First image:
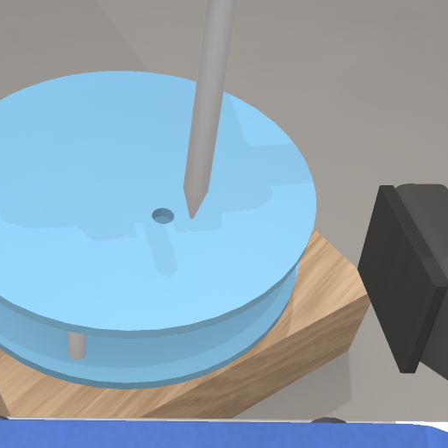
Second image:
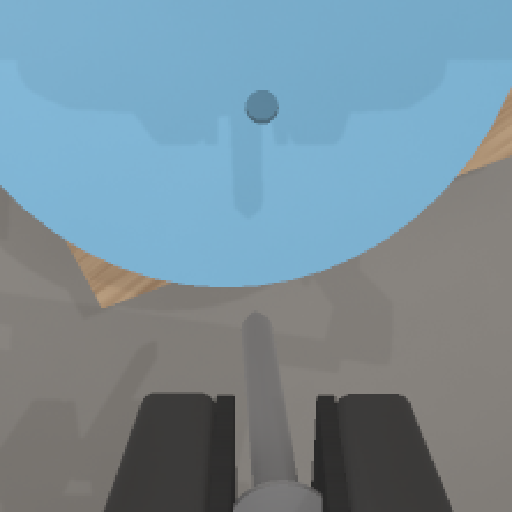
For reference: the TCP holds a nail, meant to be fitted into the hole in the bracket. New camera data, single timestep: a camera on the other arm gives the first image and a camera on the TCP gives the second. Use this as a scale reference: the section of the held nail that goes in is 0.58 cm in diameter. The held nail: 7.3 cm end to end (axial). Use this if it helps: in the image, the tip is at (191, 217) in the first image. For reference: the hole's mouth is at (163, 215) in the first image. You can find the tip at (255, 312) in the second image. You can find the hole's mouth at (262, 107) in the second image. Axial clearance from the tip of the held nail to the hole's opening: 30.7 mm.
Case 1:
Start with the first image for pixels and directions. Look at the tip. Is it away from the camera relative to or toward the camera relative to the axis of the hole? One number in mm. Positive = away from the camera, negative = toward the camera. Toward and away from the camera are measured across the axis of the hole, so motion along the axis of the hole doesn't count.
-30
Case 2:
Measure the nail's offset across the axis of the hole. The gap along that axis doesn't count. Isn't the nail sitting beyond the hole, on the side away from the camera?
No
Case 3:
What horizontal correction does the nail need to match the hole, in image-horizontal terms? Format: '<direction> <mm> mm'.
left 8 mm
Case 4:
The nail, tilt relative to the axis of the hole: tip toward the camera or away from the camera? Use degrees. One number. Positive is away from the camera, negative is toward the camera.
-7
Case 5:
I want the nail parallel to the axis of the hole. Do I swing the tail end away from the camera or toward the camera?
Toward
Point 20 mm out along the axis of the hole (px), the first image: (167, 165)
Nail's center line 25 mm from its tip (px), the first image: (204, 125)
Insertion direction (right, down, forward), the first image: [-0.03, 0.73, 0.68]
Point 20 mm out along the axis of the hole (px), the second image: (262, 133)
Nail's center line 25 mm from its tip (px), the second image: (261, 364)
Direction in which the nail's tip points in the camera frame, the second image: [-0.03, -0.44, 0.90]
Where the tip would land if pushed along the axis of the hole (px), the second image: (254, 251)
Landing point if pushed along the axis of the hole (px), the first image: (180, 298)
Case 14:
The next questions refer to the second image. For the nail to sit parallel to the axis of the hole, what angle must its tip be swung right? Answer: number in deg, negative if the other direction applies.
2
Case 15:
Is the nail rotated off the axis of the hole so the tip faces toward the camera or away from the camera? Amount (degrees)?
6 degrees away
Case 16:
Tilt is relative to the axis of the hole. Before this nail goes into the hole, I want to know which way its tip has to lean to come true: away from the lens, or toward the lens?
Toward the lens
